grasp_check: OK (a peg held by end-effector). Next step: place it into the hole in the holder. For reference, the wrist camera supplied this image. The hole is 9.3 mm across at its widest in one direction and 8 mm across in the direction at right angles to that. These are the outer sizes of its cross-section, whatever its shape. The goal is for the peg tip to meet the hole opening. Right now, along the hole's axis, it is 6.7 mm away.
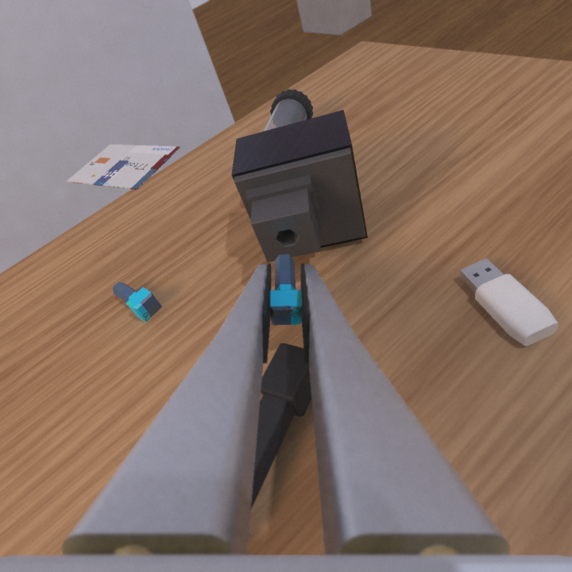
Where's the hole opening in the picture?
[287, 238]

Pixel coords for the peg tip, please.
[284, 260]

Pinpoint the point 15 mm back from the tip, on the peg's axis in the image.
[285, 288]

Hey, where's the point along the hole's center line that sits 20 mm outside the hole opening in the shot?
[287, 273]

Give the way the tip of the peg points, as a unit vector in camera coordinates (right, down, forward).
[-0.03, -0.76, 0.65]

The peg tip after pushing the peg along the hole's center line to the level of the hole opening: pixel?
[284, 249]

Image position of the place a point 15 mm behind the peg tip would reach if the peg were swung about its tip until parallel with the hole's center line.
[284, 287]

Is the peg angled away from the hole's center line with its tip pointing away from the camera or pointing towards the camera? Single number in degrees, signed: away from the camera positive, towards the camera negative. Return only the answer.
-2

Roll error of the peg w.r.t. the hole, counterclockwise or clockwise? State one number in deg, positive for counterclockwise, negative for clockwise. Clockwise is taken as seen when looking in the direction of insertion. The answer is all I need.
-15

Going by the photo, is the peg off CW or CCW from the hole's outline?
It's off 15° CW.

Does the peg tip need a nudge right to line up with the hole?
yes

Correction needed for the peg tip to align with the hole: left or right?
right

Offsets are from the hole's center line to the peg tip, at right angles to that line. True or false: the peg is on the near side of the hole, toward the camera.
False

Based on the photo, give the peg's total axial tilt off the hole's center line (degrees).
3
